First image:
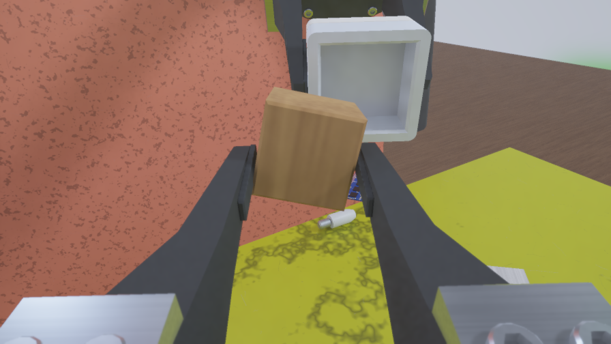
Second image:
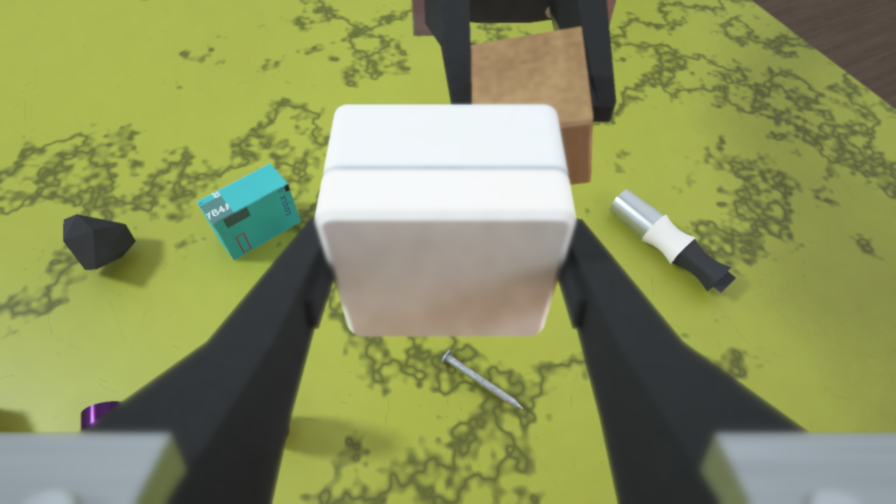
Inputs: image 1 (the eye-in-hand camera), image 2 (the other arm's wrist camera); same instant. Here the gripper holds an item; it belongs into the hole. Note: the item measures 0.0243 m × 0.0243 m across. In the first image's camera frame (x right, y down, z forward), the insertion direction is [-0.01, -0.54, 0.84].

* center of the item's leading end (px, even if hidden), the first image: (306, 133)
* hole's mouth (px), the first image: (365, 91)
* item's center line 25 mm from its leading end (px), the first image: (307, 158)
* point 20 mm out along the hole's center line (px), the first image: (376, 115)
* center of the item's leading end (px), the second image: (536, 162)
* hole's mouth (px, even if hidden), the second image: (446, 183)
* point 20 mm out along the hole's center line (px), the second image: (446, 116)
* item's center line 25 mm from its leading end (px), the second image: (529, 74)
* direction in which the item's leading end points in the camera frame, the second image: [-0.01, 0.91, -0.40]
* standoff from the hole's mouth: 14.0 mm
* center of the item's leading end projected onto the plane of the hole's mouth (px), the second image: (542, 210)
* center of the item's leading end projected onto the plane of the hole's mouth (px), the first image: (306, 115)
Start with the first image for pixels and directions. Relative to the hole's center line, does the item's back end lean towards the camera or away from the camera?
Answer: towards
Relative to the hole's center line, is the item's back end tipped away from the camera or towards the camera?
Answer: towards
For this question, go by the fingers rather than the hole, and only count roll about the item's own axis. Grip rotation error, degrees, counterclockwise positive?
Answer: -13°
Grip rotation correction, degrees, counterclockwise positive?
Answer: +13°
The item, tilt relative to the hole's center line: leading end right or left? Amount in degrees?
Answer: left, 2°
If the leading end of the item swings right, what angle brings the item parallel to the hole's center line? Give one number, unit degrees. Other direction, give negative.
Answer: 2
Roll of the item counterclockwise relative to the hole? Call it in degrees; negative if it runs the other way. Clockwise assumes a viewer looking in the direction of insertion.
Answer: -13
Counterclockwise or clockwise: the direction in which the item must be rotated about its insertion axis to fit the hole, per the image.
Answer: counterclockwise
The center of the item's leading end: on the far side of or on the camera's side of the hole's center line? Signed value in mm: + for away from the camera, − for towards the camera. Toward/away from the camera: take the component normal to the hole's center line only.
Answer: 3.4
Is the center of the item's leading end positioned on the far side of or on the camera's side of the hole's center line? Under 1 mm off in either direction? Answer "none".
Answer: far side
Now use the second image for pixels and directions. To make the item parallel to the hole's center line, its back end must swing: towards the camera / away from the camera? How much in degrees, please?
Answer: away, 12°
